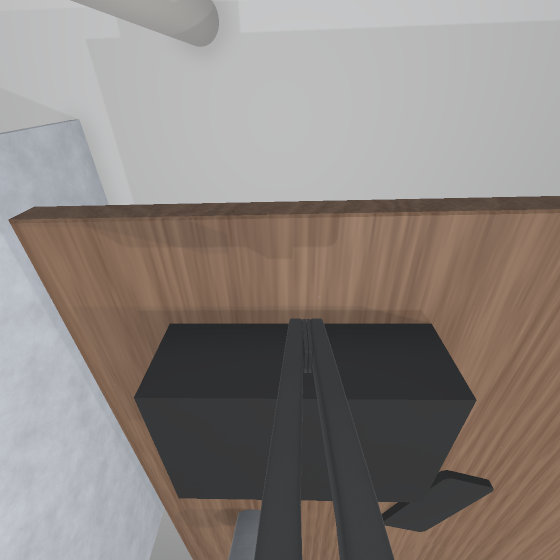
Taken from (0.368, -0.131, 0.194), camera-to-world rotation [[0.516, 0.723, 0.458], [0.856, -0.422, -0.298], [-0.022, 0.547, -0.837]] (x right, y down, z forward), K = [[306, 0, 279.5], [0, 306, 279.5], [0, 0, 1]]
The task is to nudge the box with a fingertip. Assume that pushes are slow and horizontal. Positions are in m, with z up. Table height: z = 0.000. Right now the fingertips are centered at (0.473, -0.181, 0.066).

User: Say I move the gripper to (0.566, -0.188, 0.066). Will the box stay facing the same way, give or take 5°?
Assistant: No.
